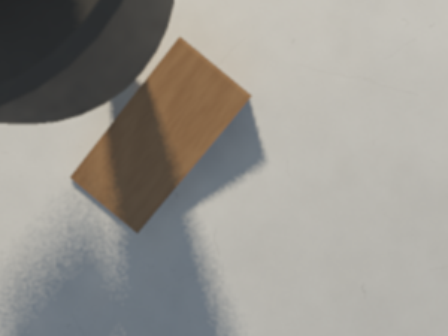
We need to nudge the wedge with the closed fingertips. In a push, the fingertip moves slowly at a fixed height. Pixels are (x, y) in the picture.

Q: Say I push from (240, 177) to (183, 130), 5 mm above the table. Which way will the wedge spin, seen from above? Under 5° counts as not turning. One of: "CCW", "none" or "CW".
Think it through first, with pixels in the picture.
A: In the picture, it goes mostly left.
The center of mass is at (173, 120).
The push's line passes through the center of mass.
Pushing left, through the center of mass, slides it with almost no turn.
Answer: none
